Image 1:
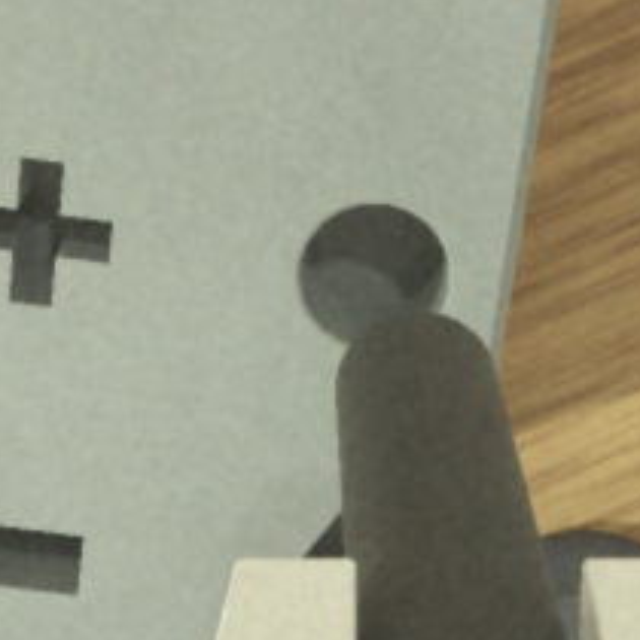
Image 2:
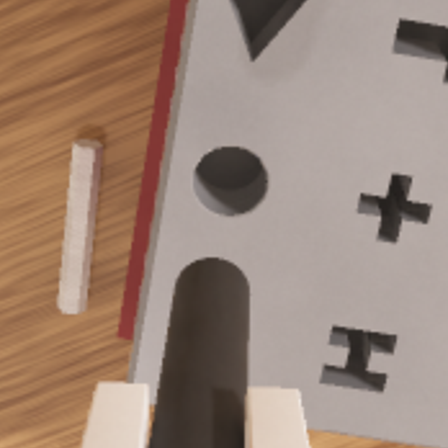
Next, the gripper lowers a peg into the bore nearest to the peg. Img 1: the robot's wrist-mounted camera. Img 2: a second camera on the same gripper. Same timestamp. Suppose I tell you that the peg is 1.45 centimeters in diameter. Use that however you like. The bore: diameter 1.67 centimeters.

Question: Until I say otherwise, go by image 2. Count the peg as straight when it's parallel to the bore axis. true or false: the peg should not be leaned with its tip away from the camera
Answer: true
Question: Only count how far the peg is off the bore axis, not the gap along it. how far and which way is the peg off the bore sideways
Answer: 4 mm left
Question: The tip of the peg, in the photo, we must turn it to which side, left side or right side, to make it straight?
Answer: left
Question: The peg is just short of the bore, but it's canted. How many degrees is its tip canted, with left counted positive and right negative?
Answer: -2°
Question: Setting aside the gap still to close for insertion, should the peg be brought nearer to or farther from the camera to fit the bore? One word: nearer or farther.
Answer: nearer
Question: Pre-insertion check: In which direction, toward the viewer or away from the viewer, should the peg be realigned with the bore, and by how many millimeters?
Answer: Toward the viewer, 4 mm
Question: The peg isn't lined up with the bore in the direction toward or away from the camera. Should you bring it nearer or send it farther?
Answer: Nearer
